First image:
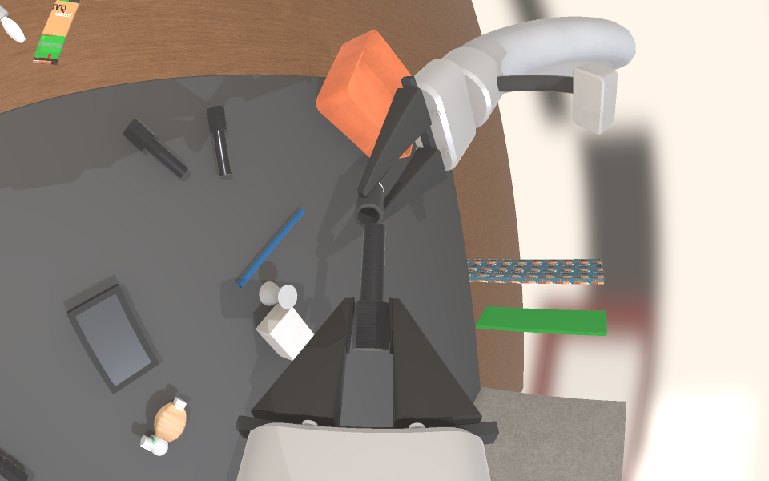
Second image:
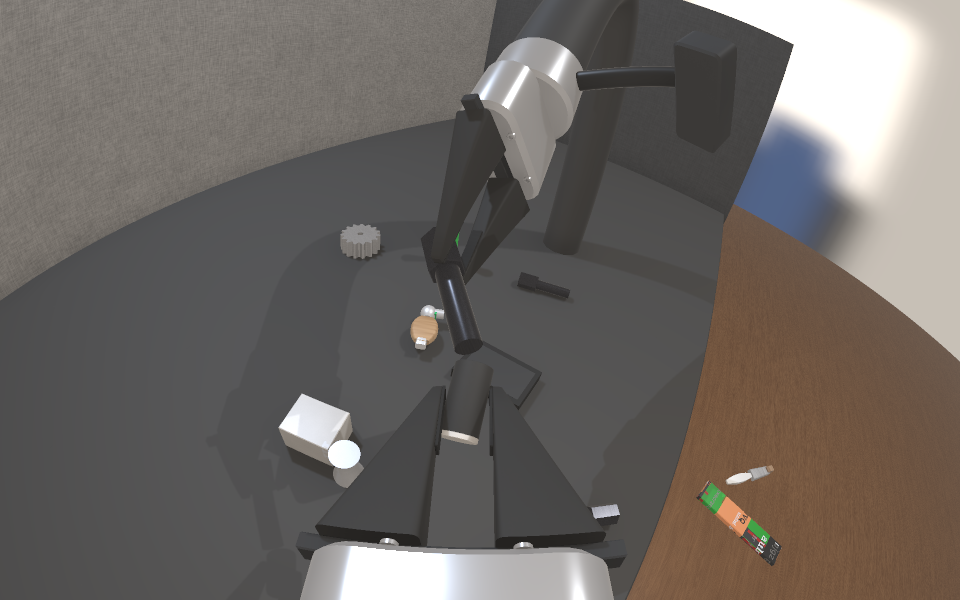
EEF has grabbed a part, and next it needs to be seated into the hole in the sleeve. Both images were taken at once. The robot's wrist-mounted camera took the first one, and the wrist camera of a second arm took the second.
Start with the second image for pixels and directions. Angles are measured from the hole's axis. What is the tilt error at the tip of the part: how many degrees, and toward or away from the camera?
15.1° toward the camera
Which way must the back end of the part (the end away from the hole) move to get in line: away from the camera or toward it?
Toward it
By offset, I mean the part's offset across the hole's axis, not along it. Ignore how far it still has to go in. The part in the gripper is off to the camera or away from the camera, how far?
To the camera, 2.0 mm.
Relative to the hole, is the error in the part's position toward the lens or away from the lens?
Toward the lens
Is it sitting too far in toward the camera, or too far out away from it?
Too far in toward the camera
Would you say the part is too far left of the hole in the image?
Yes
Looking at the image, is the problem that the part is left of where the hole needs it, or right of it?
It's left of it.
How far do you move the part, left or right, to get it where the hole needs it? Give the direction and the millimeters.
4.4 mm right
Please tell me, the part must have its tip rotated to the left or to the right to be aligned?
To the left.
